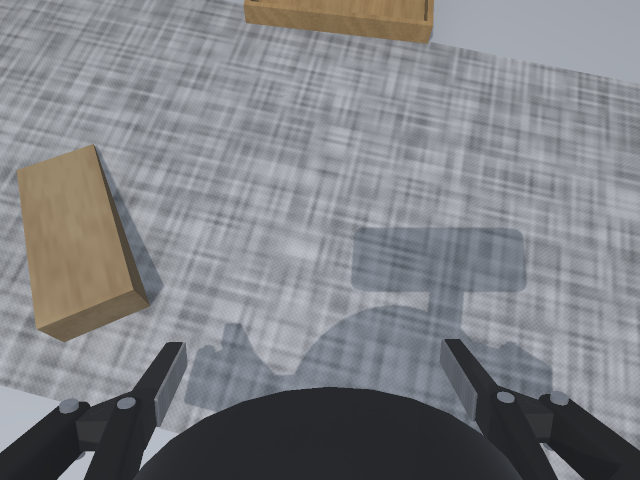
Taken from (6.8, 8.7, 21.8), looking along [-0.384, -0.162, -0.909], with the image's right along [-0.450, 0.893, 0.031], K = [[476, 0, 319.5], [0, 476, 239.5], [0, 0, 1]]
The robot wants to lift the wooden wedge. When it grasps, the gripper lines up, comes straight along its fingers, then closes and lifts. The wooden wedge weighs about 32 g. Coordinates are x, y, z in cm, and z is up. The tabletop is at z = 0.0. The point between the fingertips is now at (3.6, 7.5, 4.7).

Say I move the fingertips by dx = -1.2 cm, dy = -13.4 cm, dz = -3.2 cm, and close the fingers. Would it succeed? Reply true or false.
false

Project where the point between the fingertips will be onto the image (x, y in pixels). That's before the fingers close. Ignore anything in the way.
(71, 213)
